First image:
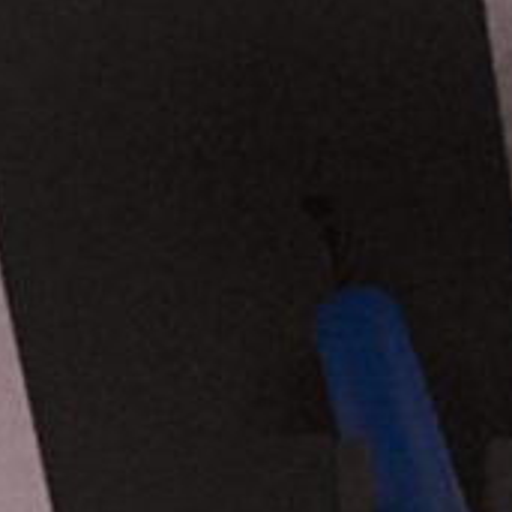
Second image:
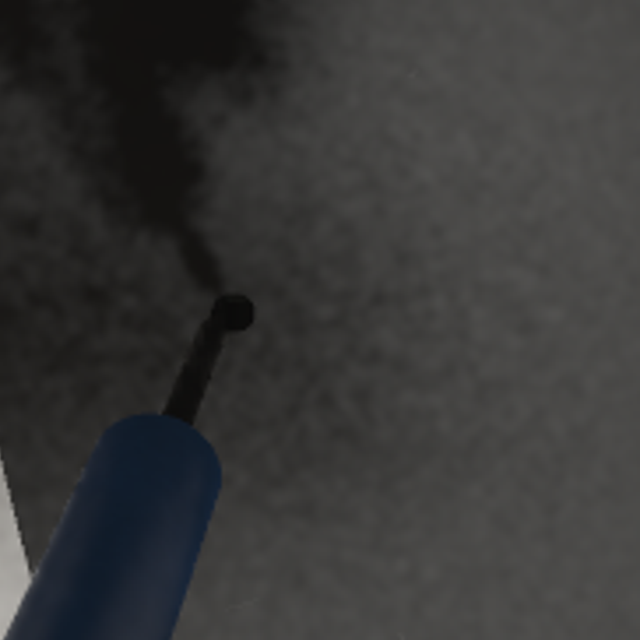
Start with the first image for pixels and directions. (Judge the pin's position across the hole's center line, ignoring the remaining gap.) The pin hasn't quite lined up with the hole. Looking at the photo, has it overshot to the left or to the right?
It has overshot to the right.

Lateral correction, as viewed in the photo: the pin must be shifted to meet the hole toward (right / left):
Left

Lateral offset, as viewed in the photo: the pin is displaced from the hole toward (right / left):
Right

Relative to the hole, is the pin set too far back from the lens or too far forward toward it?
Too far back from the lens, 1 mm.

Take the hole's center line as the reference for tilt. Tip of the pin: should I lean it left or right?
Right.

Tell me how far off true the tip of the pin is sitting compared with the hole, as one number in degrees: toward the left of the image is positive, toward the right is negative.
7°

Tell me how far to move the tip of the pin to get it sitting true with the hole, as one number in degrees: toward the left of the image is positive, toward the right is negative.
-7°
